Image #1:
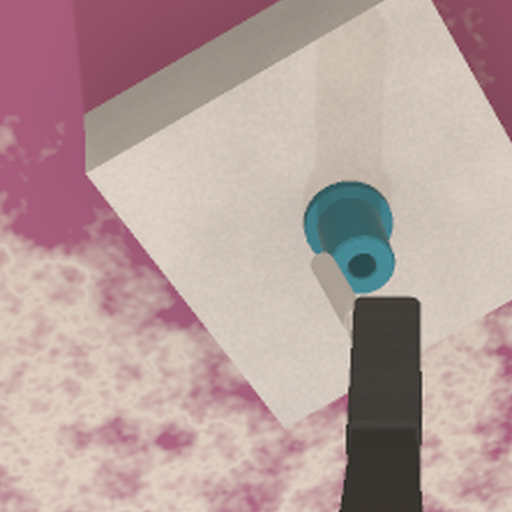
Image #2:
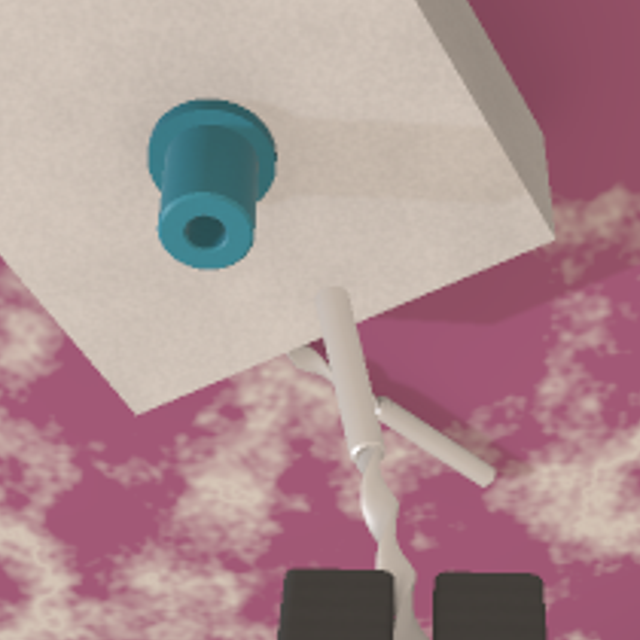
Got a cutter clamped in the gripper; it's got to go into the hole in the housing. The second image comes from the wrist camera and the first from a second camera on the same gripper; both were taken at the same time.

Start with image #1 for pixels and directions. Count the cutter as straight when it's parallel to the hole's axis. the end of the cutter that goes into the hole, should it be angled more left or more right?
right
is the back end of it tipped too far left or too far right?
right
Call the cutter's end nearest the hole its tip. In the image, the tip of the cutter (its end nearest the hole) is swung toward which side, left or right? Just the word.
left
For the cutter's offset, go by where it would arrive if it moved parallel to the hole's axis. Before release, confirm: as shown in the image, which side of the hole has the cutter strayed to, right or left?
Left
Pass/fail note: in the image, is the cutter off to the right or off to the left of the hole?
Off to the left
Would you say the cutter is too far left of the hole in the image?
Yes
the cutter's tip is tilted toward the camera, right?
no
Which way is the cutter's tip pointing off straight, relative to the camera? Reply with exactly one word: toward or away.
away
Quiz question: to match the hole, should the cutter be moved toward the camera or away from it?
Away from it
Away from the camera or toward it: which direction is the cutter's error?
Toward the camera.
